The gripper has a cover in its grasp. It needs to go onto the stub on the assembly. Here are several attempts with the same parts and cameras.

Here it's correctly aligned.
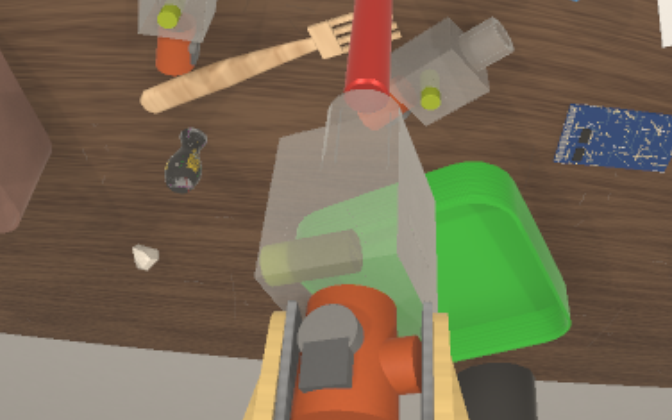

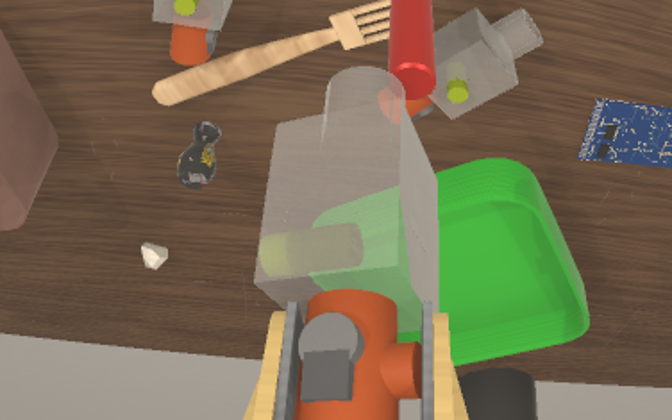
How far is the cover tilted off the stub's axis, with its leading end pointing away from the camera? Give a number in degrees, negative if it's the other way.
-8.3

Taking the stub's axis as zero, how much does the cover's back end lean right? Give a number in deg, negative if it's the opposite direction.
-0.1

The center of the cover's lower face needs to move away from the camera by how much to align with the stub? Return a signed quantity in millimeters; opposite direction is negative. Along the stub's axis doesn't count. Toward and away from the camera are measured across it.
-1
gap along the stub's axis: 2 mm

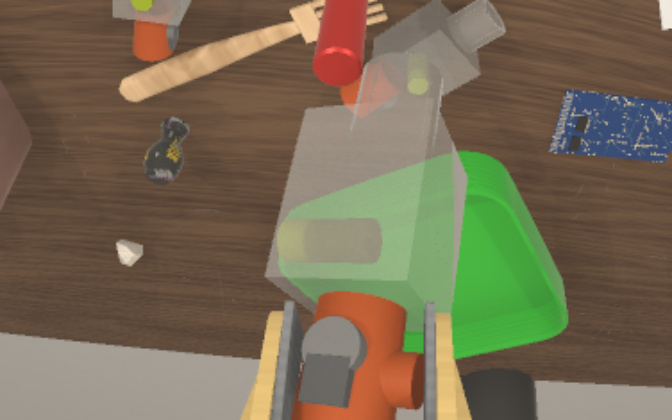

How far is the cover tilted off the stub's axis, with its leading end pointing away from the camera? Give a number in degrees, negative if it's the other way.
-14.7

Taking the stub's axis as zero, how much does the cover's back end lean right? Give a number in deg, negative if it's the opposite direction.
-6.3

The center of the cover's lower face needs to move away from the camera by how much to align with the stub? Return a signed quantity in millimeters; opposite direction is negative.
+2
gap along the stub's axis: 3 mm

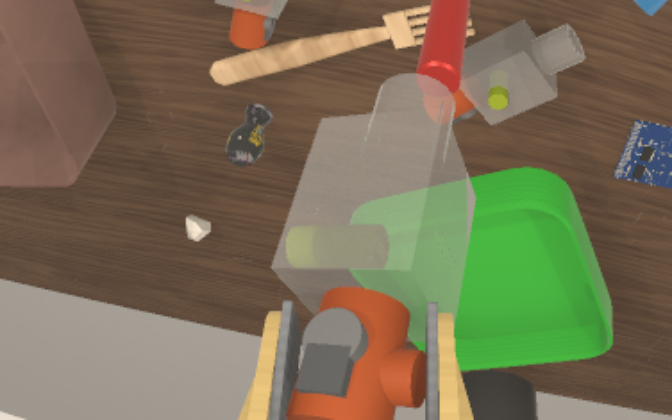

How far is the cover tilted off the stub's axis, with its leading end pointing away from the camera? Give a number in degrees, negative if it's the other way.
-7.1

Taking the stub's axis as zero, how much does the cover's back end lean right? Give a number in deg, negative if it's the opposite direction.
-1.9

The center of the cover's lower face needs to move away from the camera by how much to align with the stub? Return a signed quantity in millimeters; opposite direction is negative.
+4
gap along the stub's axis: 13 mm

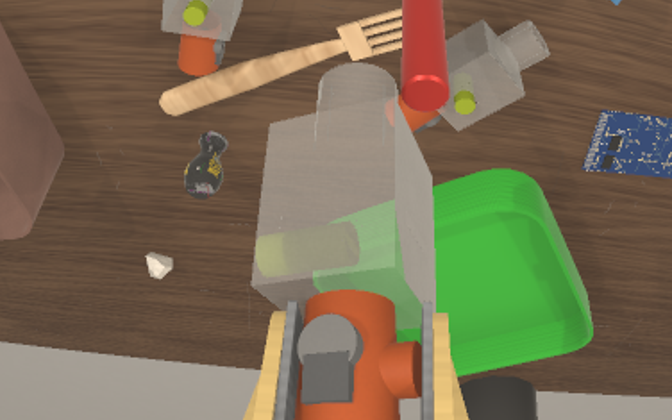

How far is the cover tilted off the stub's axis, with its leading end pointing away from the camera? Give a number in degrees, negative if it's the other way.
-10.5

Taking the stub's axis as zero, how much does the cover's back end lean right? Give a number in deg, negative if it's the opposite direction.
+1.3

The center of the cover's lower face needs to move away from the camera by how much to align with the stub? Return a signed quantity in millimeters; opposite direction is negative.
+3
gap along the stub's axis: 2 mm

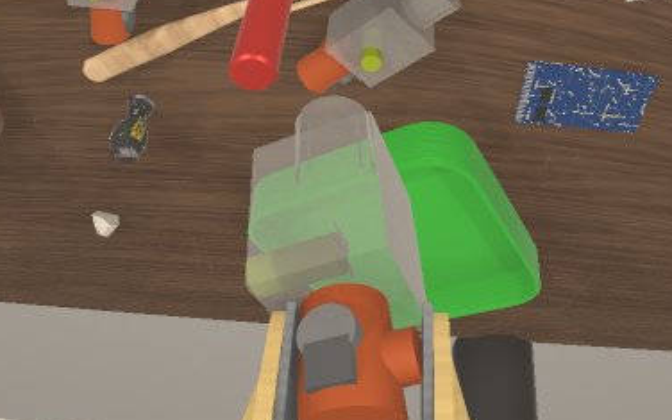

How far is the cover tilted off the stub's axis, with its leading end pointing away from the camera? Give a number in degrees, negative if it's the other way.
+8.3

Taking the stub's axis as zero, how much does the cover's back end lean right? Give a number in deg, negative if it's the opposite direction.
+5.0

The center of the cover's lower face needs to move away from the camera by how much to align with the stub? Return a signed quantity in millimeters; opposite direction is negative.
-11
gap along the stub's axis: 2 mm
